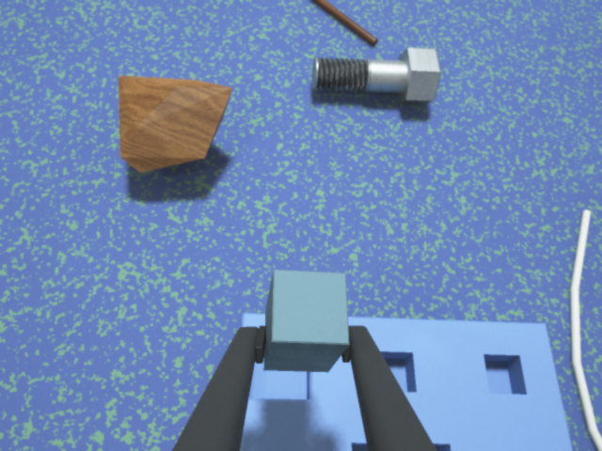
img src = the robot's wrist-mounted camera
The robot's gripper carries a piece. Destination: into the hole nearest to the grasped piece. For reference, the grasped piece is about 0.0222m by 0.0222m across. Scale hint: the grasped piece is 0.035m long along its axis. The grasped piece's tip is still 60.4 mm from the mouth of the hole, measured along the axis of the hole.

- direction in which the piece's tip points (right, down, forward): [-0.13, 0.48, 0.87]
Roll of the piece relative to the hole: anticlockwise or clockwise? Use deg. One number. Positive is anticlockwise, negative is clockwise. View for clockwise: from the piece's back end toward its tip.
0
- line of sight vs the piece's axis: 18 degrees
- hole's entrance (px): (281, 368)
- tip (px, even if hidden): (296, 339)
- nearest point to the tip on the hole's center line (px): (294, 334)
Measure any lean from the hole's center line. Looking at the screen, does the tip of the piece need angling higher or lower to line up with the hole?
Higher
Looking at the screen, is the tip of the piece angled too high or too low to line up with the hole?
Too low
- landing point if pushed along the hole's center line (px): (283, 372)
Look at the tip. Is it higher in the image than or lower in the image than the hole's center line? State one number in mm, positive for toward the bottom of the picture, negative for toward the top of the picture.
2
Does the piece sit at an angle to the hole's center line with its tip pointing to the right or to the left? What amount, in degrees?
left, 1 degree
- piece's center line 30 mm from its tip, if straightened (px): (305, 314)
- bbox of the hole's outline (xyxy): [251, 339, 310, 399]
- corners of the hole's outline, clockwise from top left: (254, 339), (310, 341), (310, 399), (251, 397)
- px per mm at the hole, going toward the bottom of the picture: 2.2
